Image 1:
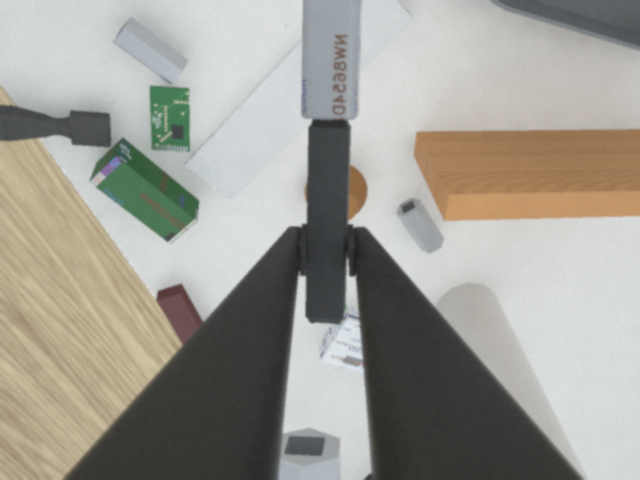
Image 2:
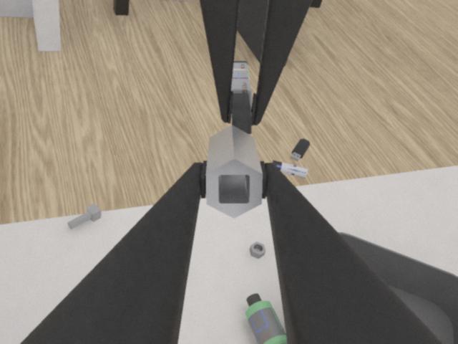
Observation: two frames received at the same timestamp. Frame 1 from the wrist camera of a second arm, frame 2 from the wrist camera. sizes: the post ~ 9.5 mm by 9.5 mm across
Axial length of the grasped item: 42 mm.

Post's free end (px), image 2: (241, 126)
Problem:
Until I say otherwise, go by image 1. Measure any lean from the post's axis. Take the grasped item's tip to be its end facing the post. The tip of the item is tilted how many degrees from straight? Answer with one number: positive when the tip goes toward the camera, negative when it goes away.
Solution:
-2°
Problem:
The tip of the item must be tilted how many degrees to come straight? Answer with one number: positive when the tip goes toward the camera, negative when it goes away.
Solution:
+2°
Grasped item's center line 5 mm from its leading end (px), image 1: (305, 463)
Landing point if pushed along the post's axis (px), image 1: (307, 319)
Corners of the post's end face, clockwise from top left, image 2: (233, 118), (250, 118), (249, 133), (233, 133)
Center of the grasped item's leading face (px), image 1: (305, 445)
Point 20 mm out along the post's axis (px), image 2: (242, 139)
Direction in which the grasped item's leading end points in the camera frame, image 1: [0.00, -0.98, -0.19]
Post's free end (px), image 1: (325, 319)
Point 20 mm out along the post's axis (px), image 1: (323, 392)
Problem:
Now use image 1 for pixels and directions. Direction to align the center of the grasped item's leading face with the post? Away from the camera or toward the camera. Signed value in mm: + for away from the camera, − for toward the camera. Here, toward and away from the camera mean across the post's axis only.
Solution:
+0.3
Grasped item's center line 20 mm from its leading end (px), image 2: (232, 166)
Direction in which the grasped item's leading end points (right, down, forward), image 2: [-0.02, -0.33, 0.94]
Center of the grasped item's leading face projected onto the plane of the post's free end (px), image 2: (232, 124)
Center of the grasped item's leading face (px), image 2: (231, 149)
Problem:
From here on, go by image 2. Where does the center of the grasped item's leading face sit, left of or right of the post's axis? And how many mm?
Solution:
4.5 mm left
